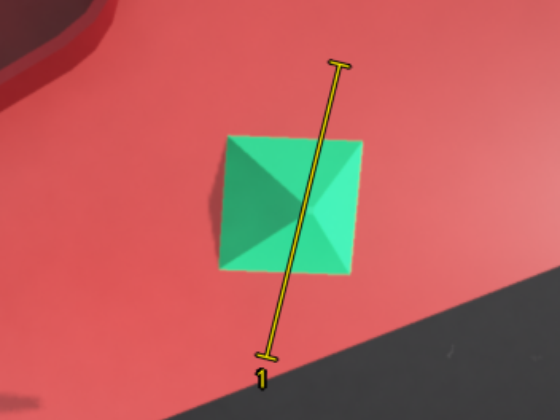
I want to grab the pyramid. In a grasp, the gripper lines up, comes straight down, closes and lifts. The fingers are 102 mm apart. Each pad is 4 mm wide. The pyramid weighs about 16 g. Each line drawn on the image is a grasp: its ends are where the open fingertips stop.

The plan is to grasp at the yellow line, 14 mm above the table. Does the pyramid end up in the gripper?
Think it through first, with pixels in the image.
Open fingertips: (266, 357) and (339, 64)
Way in: clear.
The fingers overlap it by 8 mm from their tips.
They meet a corner or a slope.
That's too steep for friction to hold.
Answer: No.
